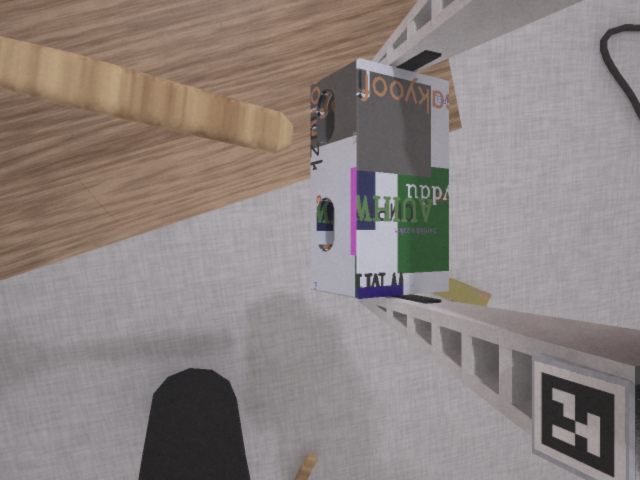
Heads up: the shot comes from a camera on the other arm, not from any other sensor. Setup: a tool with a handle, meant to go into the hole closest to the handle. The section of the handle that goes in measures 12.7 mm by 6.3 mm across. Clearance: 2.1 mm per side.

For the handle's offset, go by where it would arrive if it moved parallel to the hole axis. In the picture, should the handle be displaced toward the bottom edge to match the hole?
No
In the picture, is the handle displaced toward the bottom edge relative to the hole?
Yes
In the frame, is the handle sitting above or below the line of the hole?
Below
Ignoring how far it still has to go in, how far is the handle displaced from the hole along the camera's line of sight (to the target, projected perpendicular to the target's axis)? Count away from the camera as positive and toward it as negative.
+2 mm
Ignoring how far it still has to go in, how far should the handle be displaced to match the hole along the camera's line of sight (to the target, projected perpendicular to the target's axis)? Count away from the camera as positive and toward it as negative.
-2 mm
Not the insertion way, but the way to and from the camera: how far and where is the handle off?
2 mm too far from the camera
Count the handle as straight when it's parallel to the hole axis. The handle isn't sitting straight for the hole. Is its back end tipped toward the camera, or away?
Away
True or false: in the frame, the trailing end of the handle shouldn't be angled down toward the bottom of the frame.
False
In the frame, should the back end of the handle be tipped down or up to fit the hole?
down
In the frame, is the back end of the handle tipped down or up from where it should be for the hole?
up
